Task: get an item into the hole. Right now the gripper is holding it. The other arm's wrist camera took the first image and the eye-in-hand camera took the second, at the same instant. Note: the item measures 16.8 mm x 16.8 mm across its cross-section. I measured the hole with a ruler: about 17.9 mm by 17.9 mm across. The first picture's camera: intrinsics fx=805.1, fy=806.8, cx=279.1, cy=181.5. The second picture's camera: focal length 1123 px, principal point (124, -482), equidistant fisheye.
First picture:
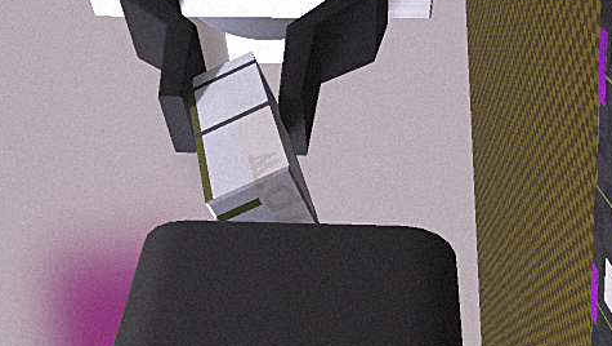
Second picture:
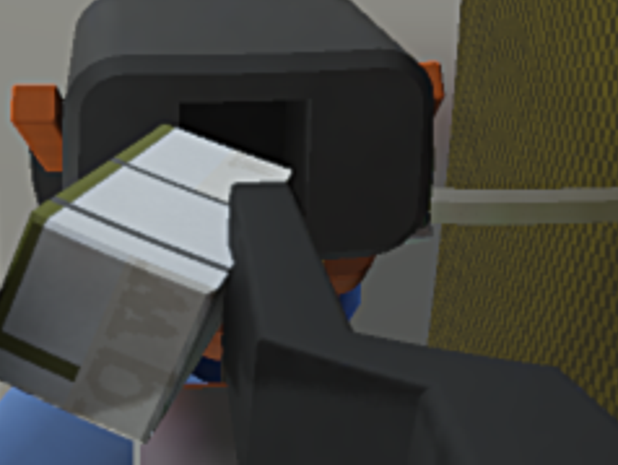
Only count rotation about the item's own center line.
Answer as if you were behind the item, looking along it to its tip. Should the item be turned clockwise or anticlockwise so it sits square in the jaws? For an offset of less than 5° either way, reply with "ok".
Anticlockwise
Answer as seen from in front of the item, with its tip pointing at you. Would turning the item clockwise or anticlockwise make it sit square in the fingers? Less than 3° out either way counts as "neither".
Clockwise
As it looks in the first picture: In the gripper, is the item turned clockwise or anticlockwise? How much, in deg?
20° anticlockwise
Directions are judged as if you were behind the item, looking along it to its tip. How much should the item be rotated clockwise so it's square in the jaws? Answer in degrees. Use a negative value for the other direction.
-20
